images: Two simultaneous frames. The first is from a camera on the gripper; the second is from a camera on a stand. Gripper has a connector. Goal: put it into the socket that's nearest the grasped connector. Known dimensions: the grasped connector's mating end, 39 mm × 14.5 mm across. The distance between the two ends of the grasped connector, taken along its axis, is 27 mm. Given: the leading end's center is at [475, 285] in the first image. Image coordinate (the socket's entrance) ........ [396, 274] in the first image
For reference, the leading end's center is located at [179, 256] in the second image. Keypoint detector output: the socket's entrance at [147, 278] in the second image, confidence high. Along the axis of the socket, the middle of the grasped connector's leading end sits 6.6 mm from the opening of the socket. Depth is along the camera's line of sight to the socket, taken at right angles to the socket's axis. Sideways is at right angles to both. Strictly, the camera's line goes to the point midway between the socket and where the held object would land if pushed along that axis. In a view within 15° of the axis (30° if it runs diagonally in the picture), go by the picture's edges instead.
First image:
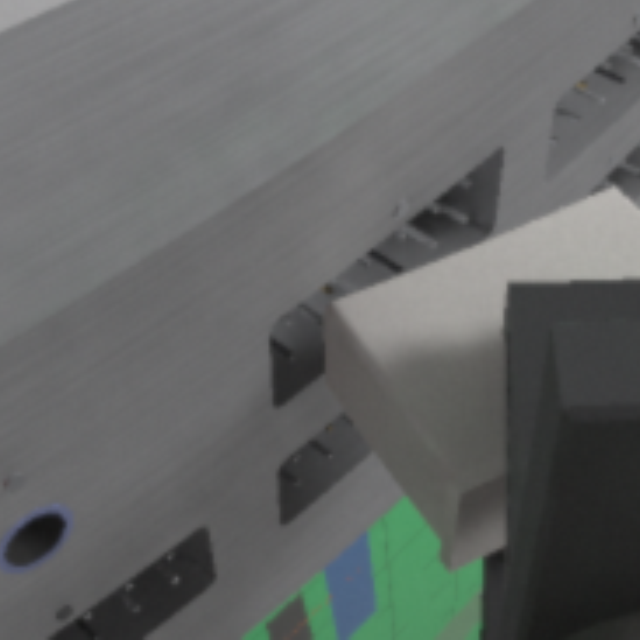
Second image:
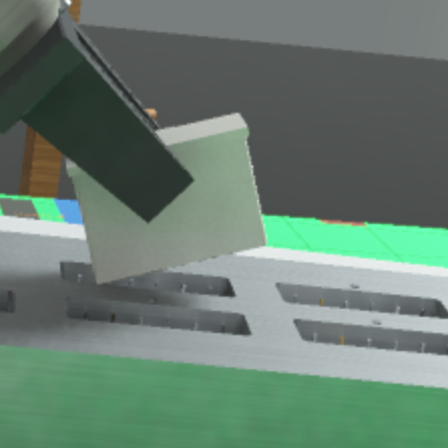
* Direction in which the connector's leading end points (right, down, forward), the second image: [0.21, 0.96, 0.20]
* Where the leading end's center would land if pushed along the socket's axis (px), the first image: [430, 258]
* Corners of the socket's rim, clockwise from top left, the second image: [59, 260], [228, 277], [237, 297], [61, 280]
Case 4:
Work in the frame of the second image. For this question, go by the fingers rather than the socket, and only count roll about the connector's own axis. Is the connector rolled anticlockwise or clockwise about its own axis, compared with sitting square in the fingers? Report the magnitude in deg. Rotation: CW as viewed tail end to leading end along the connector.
0°
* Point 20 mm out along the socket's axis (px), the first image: [542, 362]
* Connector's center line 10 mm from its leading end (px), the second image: [170, 214]
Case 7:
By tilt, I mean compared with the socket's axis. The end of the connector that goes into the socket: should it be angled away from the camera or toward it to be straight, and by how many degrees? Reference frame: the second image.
Toward the camera, 2°
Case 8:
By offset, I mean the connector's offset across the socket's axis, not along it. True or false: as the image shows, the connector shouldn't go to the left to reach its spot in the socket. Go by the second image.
False
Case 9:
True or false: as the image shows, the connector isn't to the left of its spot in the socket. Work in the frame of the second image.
True
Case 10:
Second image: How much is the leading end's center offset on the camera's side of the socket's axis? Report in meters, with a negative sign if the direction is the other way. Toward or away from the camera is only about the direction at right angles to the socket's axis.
0.0014
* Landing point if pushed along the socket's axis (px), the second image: [175, 284]
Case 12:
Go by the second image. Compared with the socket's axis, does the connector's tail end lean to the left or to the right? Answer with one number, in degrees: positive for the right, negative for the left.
-19
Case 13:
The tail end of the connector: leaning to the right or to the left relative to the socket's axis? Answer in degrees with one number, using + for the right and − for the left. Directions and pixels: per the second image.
-19
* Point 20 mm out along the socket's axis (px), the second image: [158, 193]
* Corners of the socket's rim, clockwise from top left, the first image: [268, 326], [505, 142], [494, 231], [273, 413]
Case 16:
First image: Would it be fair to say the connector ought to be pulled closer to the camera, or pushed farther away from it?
pulled
